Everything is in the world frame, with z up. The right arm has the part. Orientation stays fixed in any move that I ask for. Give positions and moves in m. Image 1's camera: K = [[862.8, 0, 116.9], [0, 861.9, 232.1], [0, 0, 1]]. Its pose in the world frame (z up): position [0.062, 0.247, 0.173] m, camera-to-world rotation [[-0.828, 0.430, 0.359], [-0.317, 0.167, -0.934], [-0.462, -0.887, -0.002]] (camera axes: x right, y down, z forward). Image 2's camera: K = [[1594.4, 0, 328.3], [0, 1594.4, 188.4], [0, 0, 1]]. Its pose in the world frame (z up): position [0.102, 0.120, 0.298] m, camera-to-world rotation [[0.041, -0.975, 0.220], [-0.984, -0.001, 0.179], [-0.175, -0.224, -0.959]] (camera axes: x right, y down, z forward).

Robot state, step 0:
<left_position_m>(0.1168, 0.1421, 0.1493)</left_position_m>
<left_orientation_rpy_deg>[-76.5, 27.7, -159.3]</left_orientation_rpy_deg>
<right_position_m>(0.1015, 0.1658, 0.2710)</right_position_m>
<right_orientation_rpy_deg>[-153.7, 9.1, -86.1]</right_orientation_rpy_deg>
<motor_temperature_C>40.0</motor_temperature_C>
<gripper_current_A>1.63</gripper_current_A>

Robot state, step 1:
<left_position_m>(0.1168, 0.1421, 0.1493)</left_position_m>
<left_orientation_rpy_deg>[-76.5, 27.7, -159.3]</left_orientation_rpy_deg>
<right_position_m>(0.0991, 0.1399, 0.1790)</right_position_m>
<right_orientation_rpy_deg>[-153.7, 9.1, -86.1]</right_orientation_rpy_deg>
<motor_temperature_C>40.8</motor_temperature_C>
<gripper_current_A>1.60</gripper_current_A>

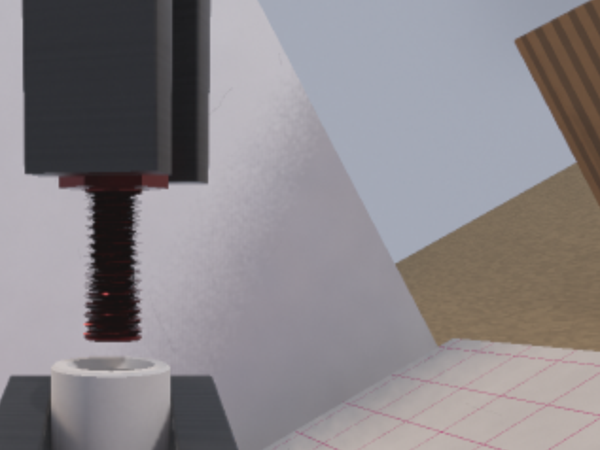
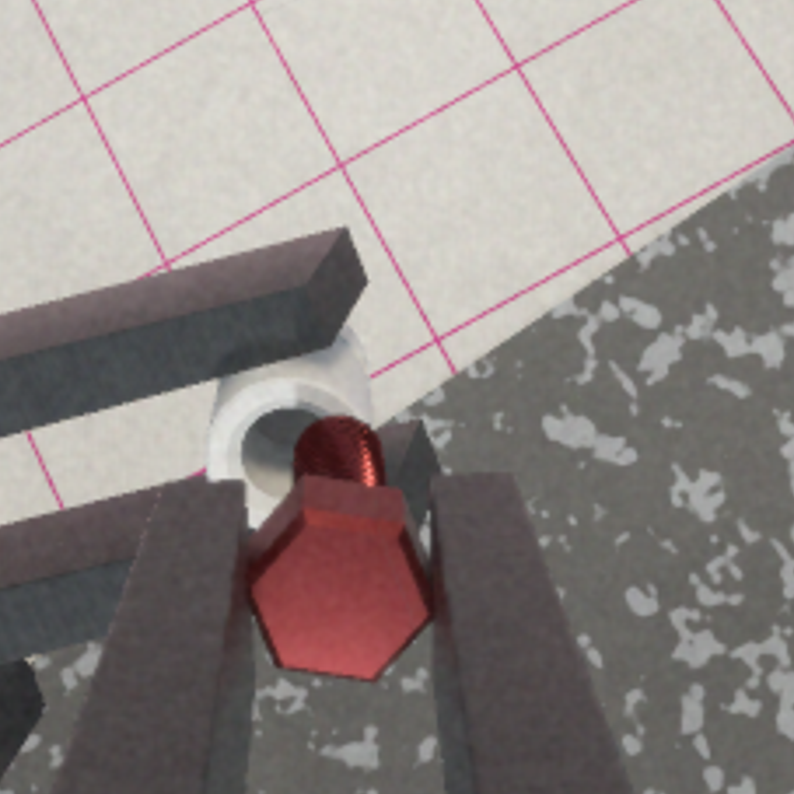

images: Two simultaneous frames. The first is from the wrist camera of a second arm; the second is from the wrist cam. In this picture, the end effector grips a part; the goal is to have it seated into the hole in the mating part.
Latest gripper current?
1.60 A
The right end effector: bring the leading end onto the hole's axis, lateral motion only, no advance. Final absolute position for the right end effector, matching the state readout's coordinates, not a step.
(0.0977, 0.1442, 0.1791)
